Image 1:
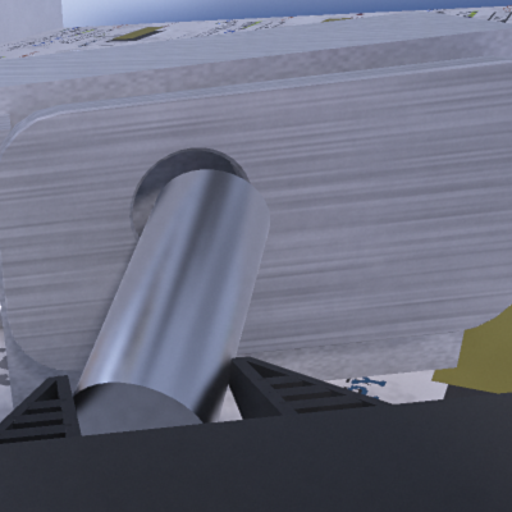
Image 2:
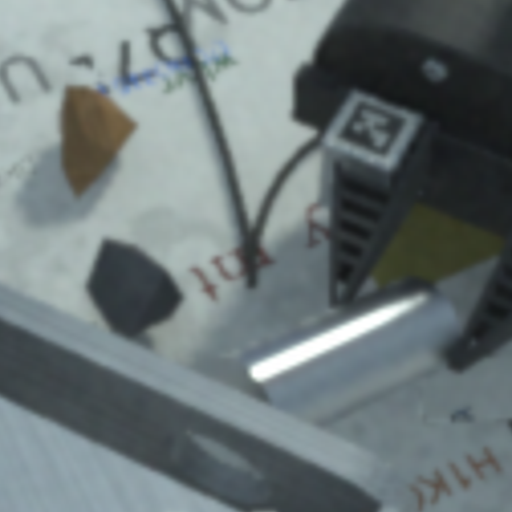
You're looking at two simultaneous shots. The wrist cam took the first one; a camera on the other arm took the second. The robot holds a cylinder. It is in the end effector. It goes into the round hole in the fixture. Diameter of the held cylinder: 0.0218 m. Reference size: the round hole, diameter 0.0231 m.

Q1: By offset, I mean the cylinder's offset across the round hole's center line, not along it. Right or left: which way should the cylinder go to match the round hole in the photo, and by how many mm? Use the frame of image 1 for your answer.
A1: Left, 2.1 mm
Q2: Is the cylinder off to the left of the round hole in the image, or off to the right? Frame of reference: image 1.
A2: It's off to the right.
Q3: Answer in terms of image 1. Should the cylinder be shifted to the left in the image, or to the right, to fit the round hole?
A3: It should be shifted to the left.
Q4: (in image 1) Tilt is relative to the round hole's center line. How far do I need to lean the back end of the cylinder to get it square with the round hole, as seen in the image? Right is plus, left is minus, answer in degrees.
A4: 22.8°
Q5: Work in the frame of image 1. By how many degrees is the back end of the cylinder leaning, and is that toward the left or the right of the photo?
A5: 22.8°, toward the left.
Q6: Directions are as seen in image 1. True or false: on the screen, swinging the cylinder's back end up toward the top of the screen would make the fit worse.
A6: False
